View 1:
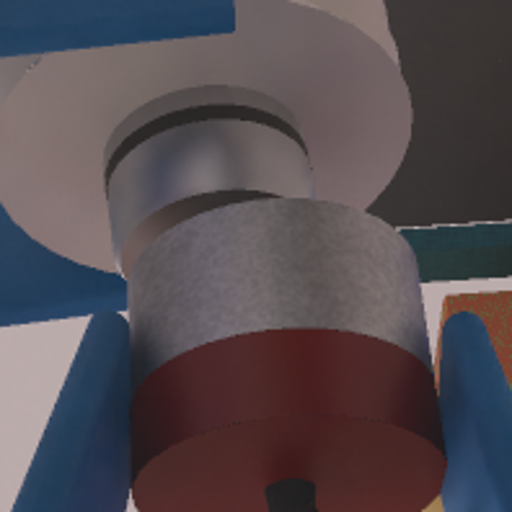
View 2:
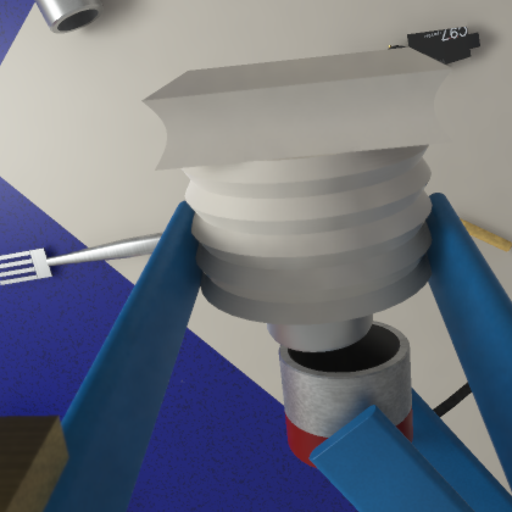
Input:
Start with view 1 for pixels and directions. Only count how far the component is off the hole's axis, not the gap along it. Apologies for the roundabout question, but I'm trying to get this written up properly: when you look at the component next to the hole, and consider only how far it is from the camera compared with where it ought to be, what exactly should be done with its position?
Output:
Move it closer to the camera
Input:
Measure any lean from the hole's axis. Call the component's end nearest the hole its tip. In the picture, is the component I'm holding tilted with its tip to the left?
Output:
No
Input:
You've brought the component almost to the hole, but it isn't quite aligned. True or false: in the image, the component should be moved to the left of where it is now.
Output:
False
